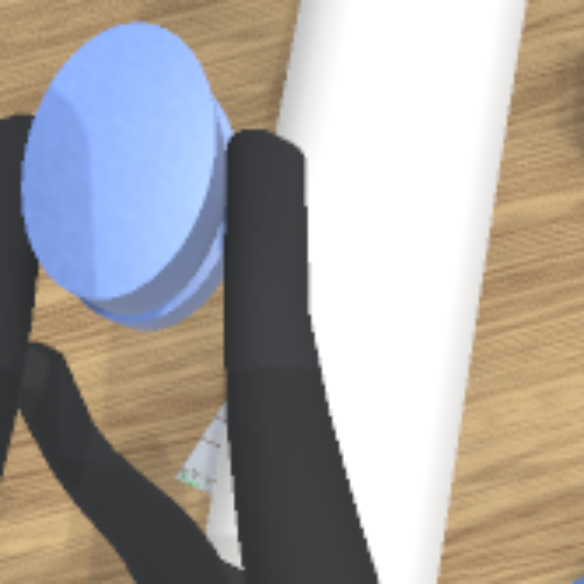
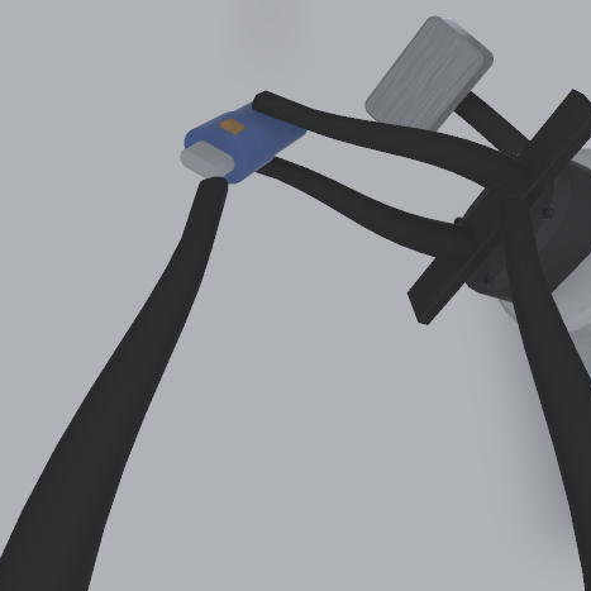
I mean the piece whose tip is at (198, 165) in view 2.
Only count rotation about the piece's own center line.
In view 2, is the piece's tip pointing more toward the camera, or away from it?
toward

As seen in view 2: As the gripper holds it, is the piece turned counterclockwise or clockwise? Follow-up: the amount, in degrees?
counterclockwise, 10°
